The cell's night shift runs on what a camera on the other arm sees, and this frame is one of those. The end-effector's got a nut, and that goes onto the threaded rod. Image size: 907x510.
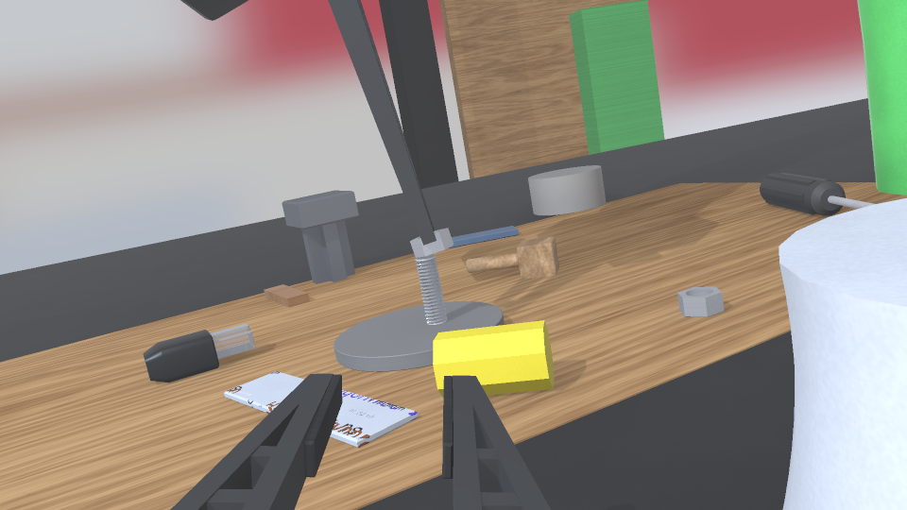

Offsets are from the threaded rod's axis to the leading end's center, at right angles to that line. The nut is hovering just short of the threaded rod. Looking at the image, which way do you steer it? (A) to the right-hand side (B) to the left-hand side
B
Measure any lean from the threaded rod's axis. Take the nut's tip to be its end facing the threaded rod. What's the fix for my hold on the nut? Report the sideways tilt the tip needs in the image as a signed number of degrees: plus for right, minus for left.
-9.0°
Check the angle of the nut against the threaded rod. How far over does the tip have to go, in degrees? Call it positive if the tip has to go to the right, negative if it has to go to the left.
-9.0°
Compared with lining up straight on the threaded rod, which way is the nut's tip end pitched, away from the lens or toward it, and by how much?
Toward the lens, 4.6°
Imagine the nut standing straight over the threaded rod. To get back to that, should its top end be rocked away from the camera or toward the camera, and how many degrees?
Toward the camera, 4.6 degrees.
